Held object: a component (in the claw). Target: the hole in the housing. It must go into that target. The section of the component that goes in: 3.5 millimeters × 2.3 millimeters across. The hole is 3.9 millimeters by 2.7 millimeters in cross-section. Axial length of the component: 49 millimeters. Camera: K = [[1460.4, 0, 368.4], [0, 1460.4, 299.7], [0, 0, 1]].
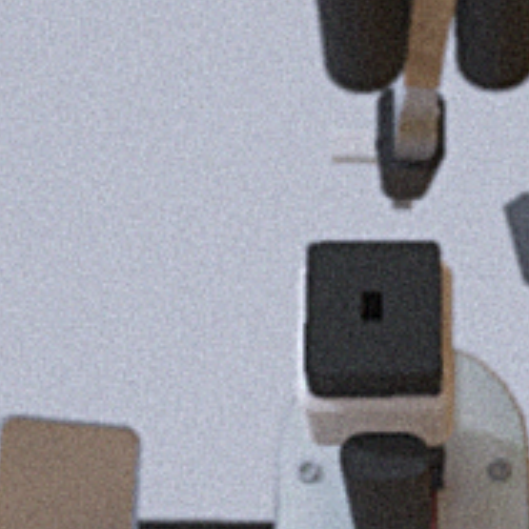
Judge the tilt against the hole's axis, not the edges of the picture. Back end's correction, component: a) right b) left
b
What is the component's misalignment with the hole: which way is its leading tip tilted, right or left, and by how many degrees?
Left, 4 degrees
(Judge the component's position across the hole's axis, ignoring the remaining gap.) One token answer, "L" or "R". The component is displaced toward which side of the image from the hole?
R
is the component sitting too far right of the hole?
yes
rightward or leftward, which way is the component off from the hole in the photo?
rightward
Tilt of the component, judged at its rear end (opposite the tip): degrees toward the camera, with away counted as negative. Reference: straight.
7°
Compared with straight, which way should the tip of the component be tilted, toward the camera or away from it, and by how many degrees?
Toward the camera, 7°
